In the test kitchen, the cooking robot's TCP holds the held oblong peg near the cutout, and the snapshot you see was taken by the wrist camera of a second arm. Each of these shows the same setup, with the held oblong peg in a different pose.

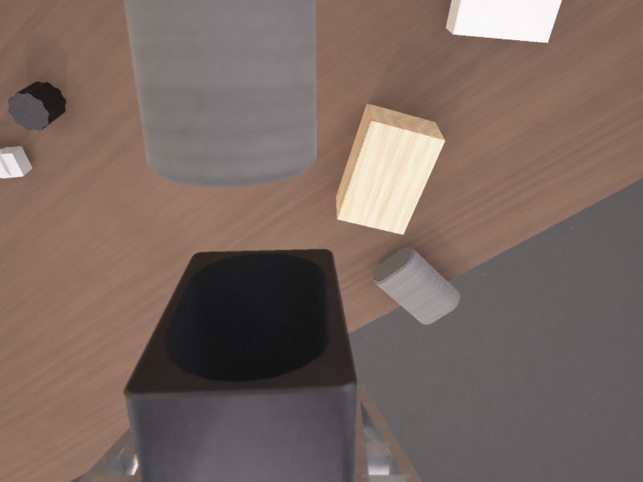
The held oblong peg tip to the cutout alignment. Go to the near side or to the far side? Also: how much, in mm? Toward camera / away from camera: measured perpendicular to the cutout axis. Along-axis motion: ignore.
0 mm
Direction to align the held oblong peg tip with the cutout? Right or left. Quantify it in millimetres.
0 mm
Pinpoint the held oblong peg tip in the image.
[241, 156]

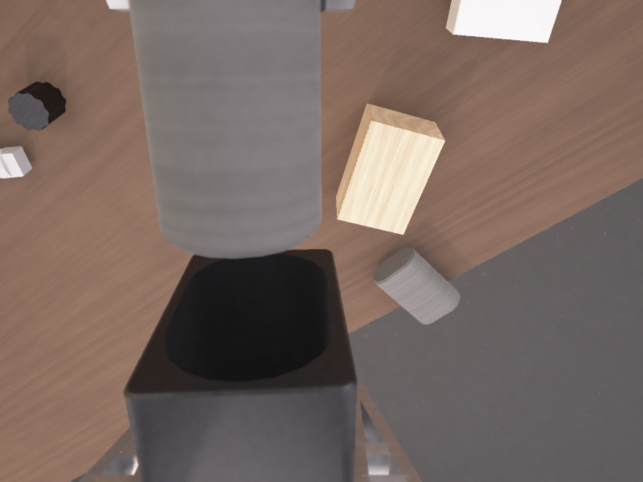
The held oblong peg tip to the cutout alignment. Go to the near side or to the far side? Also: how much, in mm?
0 mm
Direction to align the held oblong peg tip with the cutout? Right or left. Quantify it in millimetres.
0 mm
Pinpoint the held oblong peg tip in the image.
[248, 212]

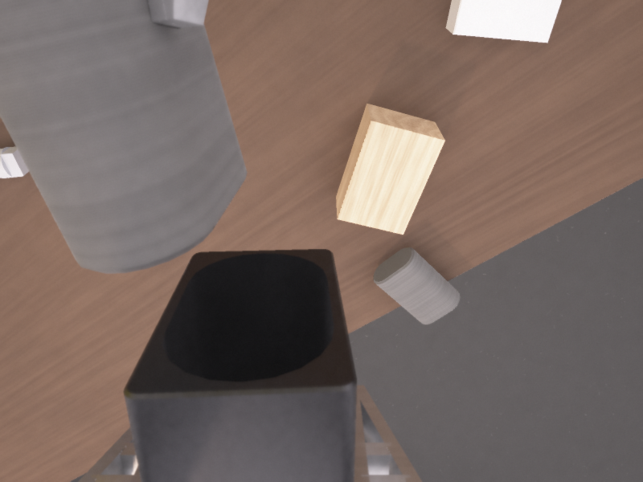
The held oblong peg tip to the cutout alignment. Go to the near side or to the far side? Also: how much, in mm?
7 mm to the near side
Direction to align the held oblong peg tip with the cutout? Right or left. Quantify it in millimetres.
11 mm right
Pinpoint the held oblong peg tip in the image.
[174, 214]

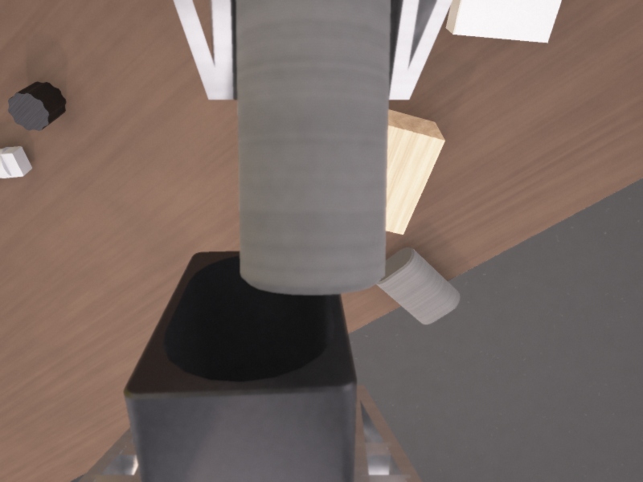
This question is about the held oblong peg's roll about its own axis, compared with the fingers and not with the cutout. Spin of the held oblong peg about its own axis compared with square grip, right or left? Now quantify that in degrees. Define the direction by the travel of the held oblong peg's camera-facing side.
11 degrees left
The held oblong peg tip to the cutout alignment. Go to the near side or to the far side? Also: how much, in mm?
1 mm to the near side
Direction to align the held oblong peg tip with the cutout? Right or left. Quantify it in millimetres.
9 mm left
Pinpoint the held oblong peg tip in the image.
[310, 270]

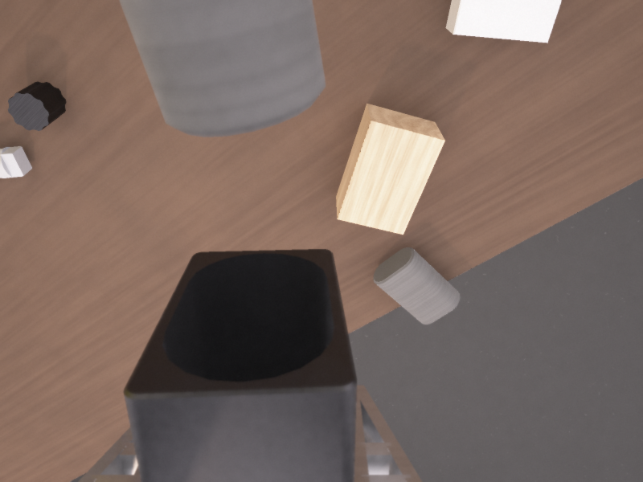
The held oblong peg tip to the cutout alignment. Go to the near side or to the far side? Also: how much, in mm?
3 mm to the near side
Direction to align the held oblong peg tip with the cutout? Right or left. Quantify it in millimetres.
0 mm
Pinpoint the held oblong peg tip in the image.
[244, 89]

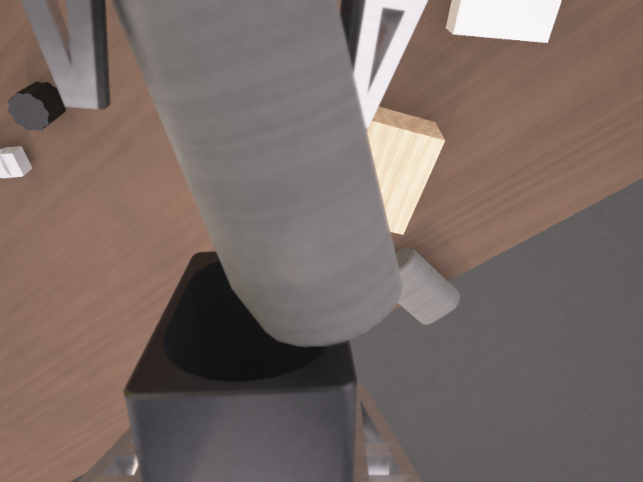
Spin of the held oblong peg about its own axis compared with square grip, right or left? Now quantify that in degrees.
10 degrees right
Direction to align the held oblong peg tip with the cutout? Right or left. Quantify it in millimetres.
8 mm left
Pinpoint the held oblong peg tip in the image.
[309, 284]
